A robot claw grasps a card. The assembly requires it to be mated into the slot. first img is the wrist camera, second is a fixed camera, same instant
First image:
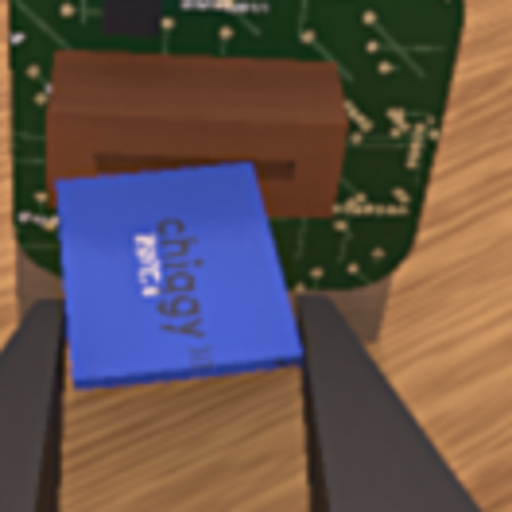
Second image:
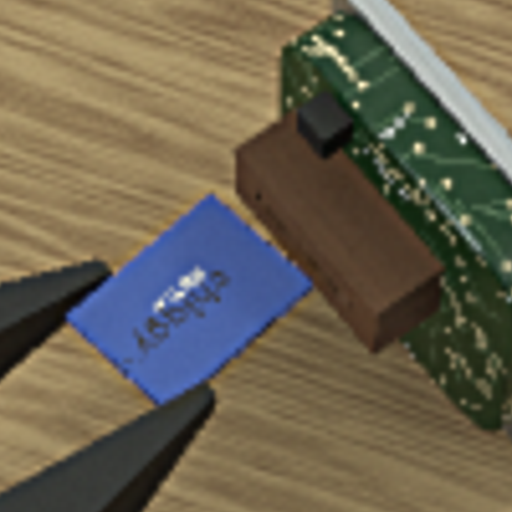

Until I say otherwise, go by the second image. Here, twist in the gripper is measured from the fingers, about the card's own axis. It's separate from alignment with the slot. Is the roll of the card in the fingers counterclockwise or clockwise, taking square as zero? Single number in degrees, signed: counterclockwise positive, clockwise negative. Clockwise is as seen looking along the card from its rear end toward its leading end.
0
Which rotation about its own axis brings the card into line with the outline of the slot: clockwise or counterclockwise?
Clockwise
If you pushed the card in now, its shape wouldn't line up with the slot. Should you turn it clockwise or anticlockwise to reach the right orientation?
Turn it clockwise.
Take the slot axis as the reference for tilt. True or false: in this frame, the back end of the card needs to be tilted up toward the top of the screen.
True
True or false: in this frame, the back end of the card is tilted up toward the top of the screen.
False
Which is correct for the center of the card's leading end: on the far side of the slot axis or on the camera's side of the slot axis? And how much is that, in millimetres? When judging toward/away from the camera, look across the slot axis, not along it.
0 mm
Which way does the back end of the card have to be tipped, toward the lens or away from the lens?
Away from the lens
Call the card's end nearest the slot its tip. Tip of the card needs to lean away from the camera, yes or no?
No
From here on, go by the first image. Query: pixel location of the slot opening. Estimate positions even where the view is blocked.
(194, 167)
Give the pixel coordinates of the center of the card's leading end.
(154, 177)
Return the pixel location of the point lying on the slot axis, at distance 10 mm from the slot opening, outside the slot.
(195, 219)
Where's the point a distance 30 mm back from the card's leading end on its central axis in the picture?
(186, 359)
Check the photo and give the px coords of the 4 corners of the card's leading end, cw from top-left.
(56, 180), (250, 161), (250, 174), (57, 192)
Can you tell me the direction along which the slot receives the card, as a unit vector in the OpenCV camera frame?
[-0.01, -0.52, 0.85]
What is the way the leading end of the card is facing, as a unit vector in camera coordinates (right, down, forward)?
[-0.13, -0.53, 0.84]
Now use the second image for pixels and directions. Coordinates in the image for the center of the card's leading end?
(262, 239)
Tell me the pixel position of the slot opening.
(303, 252)
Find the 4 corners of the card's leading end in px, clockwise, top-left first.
(211, 191), (313, 281), (314, 288), (212, 198)
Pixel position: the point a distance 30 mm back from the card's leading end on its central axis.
(126, 358)
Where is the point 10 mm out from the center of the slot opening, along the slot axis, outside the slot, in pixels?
(254, 286)
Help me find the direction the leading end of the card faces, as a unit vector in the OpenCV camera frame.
[0.71, -0.59, 0.39]
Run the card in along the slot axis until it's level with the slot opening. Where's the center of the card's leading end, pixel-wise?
(284, 224)
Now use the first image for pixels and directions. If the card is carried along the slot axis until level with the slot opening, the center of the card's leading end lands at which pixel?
(154, 155)
